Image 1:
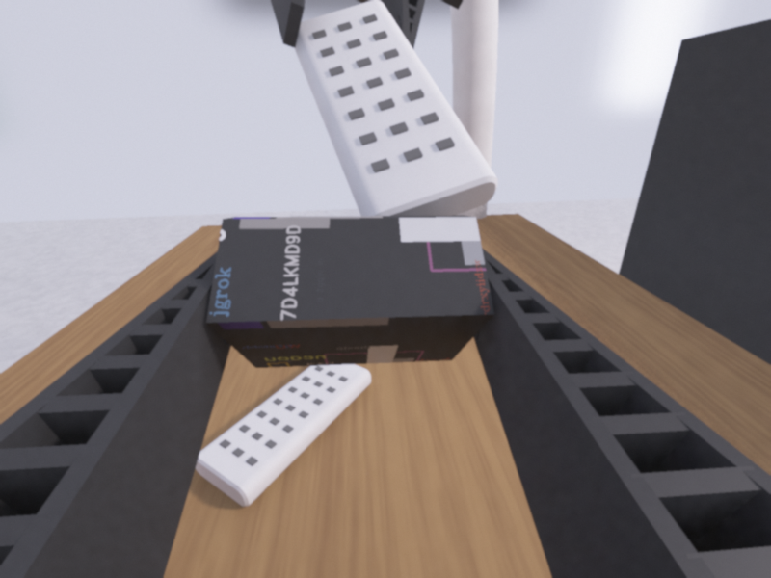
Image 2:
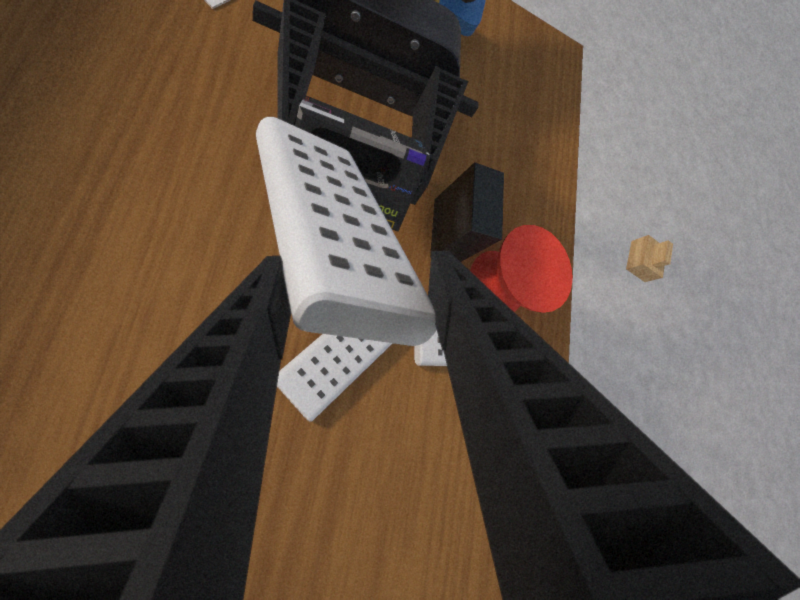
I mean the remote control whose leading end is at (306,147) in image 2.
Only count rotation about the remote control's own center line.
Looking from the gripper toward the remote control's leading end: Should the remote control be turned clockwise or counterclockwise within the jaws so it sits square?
counterclockwise
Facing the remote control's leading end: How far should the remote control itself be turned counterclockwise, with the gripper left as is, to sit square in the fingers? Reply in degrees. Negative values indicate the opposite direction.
-30.3
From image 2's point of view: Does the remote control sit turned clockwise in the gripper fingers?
yes
